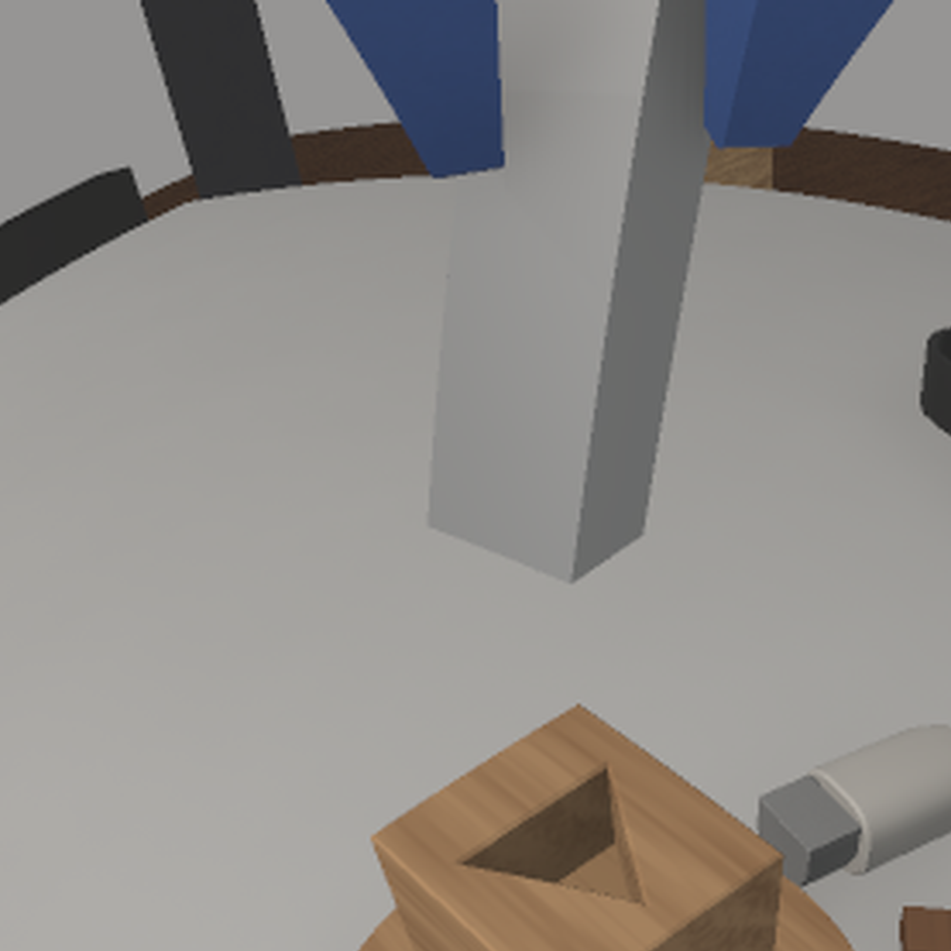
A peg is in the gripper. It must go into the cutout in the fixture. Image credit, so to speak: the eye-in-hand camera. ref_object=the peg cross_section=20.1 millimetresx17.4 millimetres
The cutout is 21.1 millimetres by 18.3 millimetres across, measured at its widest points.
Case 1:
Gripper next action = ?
Tilt the peg's back end 13° to the left and 16° toward the viewer, pivoting on its tip. Turn it 29° anticlockwise, as seen from its back end. Move the peg 2 mm to the left and 4 mm toward the viewer. Then push it straight in.
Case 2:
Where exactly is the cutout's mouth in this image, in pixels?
(569,838)
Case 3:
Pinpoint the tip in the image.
(547,545)
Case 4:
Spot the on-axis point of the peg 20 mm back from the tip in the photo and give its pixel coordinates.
(574,331)
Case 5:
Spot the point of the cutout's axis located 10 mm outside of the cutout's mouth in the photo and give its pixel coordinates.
(560,775)
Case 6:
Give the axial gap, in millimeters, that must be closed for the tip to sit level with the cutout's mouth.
36 mm
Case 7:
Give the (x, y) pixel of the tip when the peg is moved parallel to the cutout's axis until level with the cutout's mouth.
(583,809)
